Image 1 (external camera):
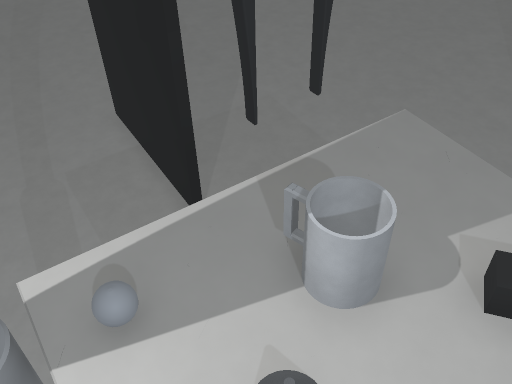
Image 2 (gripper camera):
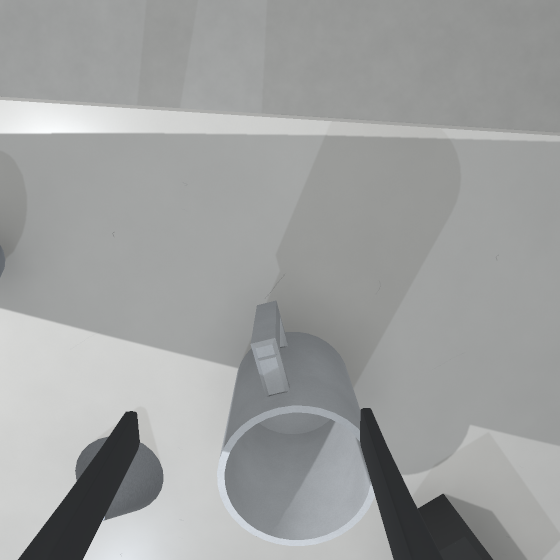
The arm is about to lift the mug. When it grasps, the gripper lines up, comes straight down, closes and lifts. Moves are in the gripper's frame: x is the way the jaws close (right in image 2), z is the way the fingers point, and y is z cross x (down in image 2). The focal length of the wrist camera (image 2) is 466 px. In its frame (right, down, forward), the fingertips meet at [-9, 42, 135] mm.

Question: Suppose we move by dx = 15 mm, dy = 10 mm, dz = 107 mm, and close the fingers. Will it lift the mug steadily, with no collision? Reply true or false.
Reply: true

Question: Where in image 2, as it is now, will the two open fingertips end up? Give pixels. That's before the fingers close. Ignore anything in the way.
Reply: [229, 331] and [353, 329]
